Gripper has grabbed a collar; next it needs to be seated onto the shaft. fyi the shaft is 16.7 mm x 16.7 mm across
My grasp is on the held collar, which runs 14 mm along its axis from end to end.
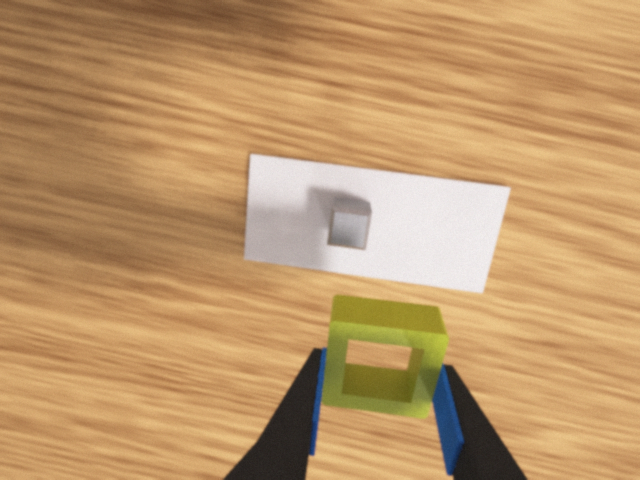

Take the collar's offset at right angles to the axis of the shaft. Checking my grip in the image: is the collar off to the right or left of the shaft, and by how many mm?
Right, 8.6 mm

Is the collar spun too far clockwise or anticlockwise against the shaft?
anticlockwise

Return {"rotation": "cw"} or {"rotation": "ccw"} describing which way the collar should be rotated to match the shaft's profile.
{"rotation": "cw"}

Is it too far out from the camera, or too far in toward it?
Too far out from the camera, 26.1 mm.

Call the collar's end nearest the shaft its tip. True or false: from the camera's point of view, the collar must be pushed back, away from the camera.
False

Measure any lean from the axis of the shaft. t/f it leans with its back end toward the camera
false

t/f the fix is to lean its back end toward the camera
true

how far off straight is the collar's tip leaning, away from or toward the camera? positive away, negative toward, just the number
-9°
